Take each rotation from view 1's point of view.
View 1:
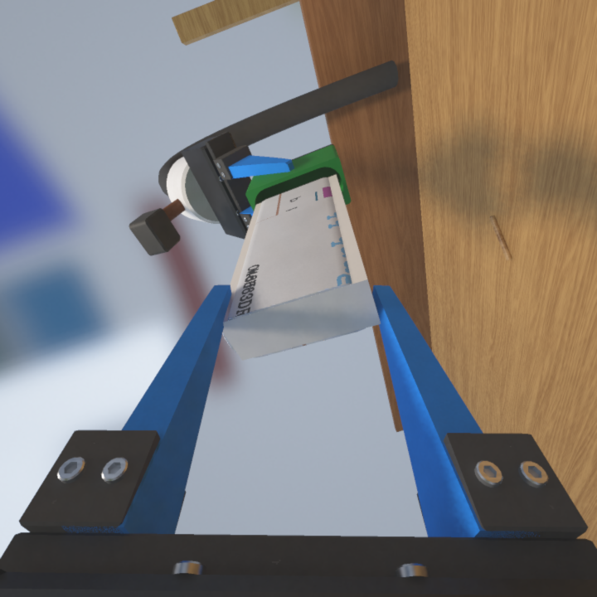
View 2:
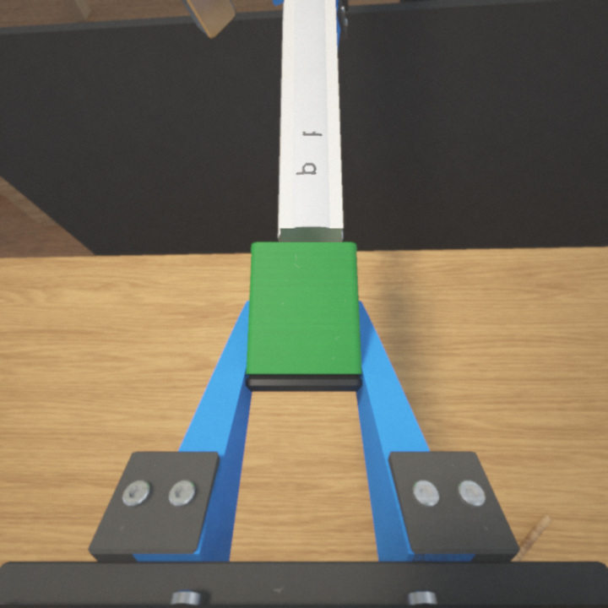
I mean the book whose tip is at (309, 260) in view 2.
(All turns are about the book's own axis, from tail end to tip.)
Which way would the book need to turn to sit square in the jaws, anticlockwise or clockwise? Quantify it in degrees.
21° clockwise
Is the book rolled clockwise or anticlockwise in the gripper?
anticlockwise
